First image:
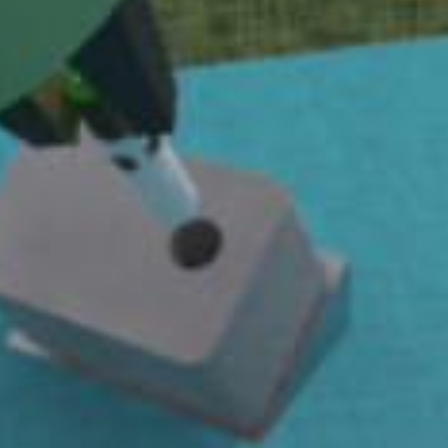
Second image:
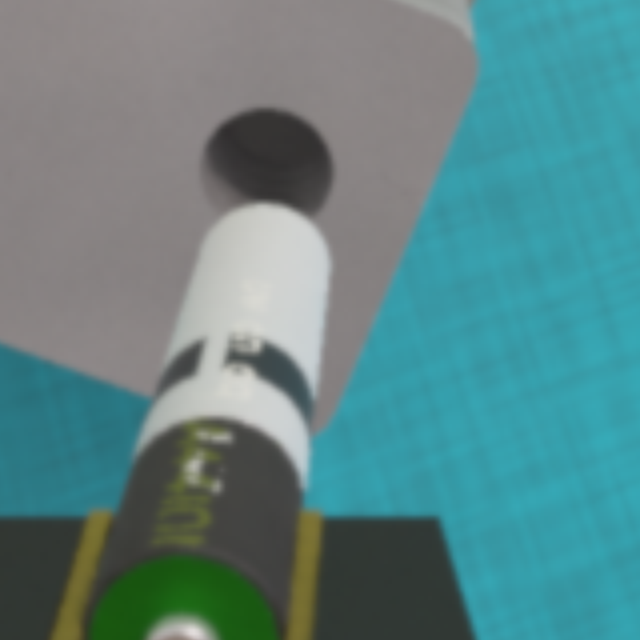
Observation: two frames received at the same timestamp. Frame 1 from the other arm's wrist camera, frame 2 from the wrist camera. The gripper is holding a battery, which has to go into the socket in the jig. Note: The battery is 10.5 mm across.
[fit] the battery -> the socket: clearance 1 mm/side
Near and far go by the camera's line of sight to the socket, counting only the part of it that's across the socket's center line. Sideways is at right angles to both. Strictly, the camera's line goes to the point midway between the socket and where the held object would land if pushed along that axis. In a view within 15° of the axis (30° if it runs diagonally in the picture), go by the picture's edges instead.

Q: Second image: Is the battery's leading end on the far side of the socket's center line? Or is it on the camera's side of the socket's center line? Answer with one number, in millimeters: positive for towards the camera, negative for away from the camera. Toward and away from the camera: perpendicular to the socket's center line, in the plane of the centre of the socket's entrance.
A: 0
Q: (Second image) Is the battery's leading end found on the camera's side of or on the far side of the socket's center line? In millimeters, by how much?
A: 0 mm
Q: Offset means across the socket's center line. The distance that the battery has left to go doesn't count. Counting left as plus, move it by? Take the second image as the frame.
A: 2 mm
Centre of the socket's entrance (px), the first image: [195, 243]
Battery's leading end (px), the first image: [173, 204]
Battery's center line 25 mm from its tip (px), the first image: [129, 137]
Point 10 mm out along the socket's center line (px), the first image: [180, 221]
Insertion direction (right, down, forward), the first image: [0.33, 0.45, 0.83]
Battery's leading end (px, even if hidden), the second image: [264, 264]
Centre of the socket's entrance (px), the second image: [266, 172]
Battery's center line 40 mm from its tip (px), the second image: [194, 591]
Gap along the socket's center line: 18 mm
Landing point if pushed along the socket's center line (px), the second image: [283, 179]
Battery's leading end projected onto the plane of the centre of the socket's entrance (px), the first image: [201, 246]
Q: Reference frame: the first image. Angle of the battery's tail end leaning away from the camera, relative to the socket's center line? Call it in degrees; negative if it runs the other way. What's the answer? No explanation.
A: 0
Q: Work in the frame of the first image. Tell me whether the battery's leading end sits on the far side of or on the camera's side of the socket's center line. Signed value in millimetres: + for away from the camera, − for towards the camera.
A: -1
